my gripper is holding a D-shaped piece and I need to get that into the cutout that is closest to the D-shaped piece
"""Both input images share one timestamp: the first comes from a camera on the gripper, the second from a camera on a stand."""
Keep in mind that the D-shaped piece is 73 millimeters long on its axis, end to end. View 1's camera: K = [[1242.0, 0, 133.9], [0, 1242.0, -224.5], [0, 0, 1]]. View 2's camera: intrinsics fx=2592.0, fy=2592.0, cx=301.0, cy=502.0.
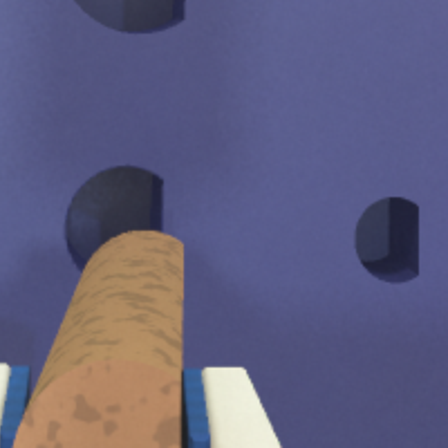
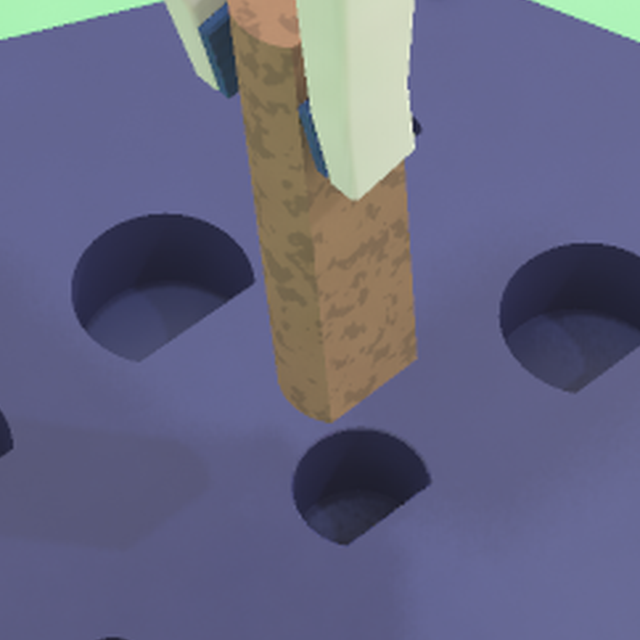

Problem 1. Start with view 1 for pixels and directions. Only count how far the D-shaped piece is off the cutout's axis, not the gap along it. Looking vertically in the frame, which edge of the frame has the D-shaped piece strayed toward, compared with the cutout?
The bottom edge
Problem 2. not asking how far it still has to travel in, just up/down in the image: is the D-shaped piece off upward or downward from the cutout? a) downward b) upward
a
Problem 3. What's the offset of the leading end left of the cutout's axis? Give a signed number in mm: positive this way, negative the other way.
0
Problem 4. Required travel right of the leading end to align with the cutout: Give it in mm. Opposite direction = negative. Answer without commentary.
0
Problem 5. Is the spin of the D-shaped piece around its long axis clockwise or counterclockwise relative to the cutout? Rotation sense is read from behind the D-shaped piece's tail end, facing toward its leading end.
Counterclockwise
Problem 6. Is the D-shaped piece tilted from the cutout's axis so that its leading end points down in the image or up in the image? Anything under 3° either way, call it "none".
none
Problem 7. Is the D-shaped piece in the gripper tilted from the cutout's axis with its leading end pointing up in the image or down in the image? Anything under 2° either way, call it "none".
none
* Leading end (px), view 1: (144, 301)
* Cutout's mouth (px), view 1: (125, 229)
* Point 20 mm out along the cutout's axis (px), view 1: (135, 251)
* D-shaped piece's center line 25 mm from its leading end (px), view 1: (137, 343)
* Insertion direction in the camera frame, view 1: [-0.09, 0.18, 0.98]
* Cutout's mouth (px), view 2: (361, 486)
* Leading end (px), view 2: (347, 368)
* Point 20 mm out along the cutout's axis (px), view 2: (364, 418)
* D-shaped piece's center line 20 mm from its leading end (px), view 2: (338, 277)
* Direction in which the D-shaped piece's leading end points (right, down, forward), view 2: [0.08, 0.59, 0.80]
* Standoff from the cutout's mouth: 38 mm
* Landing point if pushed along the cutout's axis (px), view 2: (343, 500)
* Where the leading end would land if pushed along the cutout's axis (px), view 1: (124, 251)
